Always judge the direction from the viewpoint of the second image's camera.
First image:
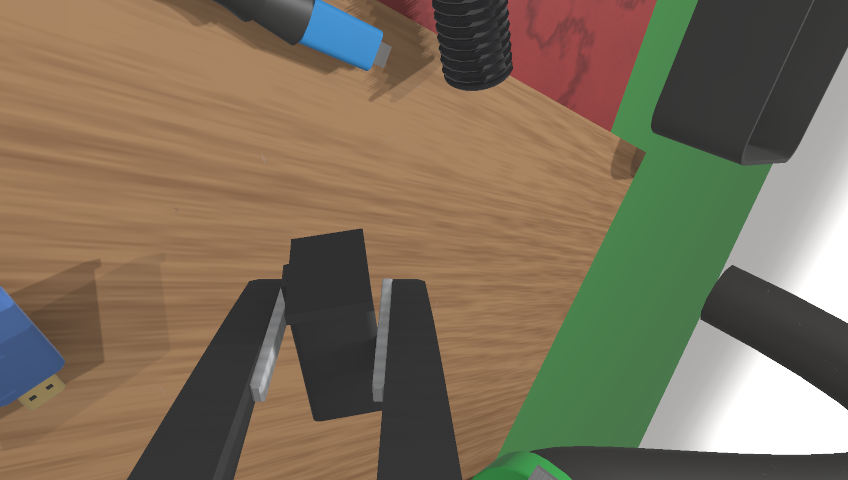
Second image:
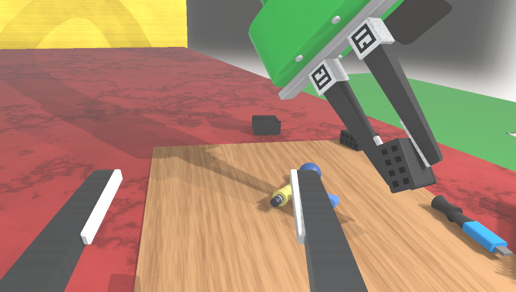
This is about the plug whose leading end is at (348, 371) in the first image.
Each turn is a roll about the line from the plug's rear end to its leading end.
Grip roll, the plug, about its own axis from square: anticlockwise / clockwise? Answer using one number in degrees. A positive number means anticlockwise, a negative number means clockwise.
-9
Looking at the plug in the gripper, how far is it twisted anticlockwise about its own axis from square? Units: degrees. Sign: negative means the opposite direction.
-9
